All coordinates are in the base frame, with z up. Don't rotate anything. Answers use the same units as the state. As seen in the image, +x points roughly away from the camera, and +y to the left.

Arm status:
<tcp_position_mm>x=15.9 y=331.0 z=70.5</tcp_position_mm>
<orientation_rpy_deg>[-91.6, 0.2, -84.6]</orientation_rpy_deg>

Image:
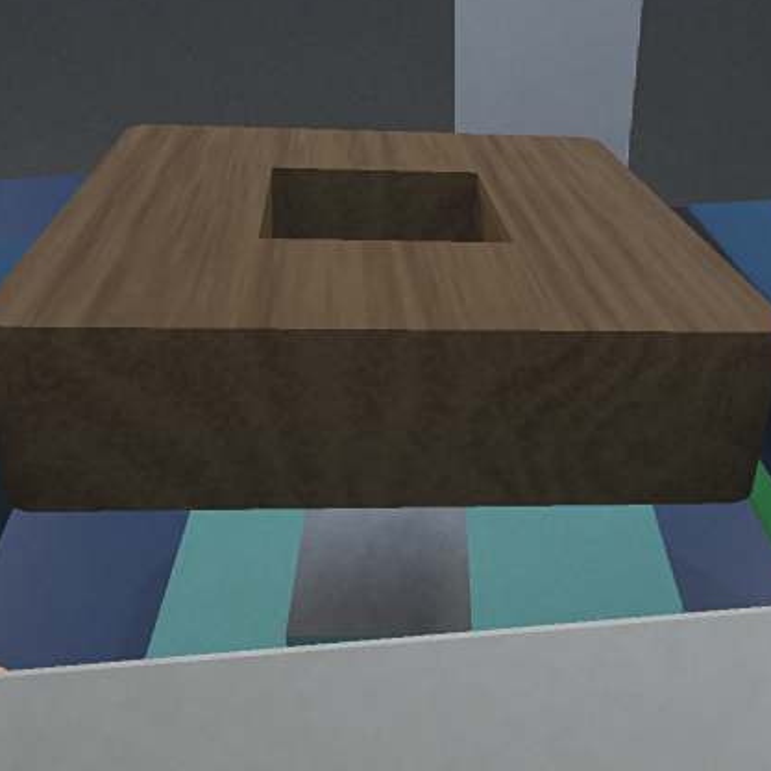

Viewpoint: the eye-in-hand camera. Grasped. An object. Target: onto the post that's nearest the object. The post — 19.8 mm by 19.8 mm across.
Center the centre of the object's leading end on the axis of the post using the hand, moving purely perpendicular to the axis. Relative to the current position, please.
x=0.1 y=0.6 z=0.0
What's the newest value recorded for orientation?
[-91.6, 0.2, -84.6]
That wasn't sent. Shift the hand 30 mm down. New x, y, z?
x=15.9 y=331.0 z=40.5
